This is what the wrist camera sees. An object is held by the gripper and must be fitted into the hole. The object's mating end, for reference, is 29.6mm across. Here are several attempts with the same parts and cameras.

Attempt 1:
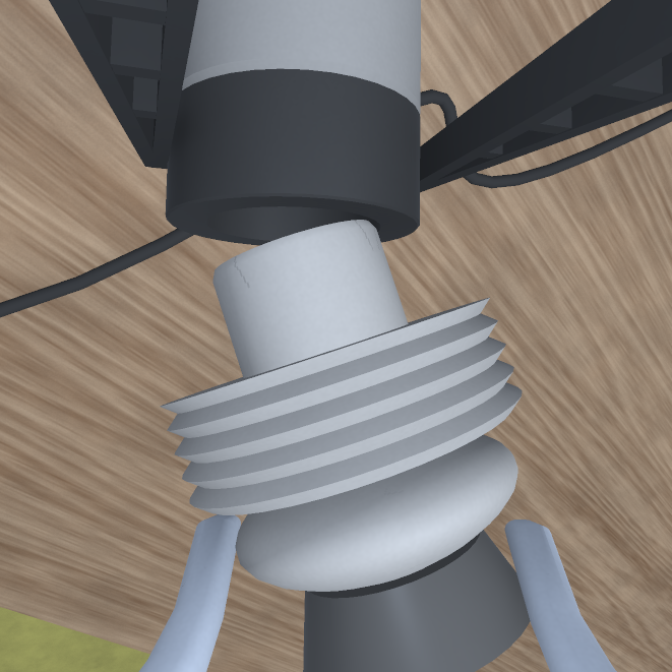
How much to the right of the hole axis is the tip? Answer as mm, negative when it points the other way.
0
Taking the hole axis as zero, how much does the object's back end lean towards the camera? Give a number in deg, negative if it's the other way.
0
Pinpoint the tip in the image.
(292, 248)
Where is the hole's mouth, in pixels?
(294, 226)

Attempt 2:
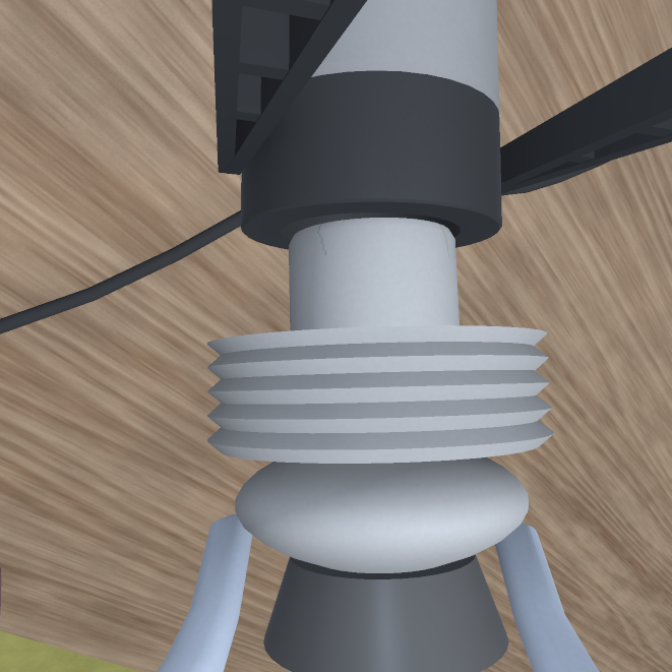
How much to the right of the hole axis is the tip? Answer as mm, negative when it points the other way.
0
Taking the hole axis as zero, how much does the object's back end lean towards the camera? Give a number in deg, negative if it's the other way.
1
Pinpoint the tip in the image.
(371, 237)
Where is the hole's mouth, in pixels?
(370, 233)

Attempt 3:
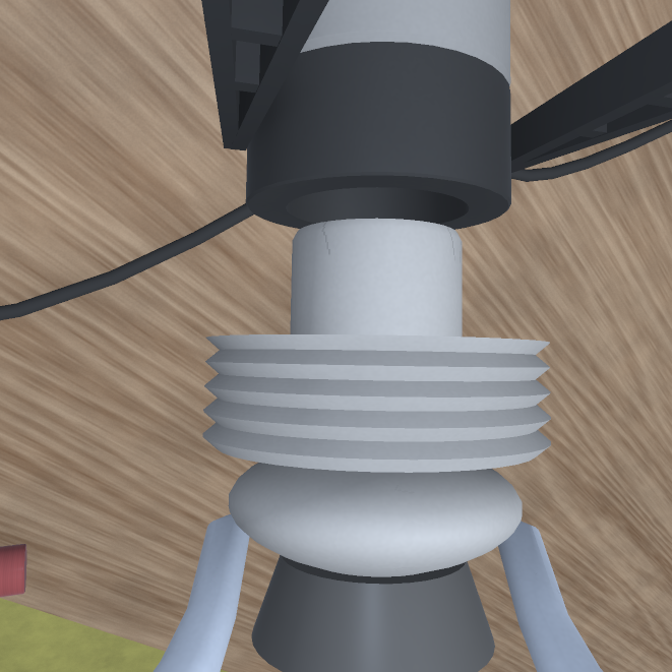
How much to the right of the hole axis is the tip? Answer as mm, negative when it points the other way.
0
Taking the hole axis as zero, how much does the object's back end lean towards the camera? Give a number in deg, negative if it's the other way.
0
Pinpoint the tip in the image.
(376, 235)
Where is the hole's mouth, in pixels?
(376, 211)
